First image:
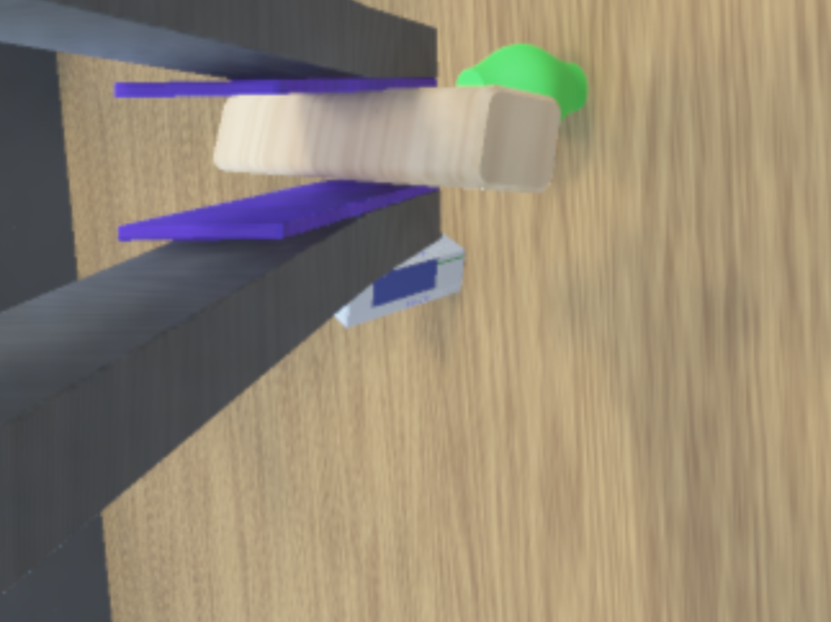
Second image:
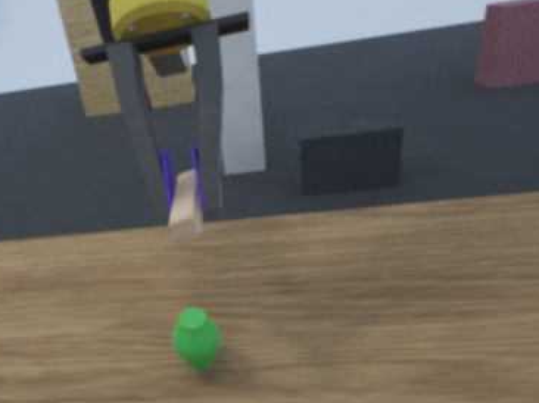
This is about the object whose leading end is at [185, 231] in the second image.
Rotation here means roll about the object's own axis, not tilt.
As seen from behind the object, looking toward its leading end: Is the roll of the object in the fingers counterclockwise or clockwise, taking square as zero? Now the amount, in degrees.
12° clockwise

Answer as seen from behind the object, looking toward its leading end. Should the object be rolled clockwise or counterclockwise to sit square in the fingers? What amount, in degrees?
12° counterclockwise

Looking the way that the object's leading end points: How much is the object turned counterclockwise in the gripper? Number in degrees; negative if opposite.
-12
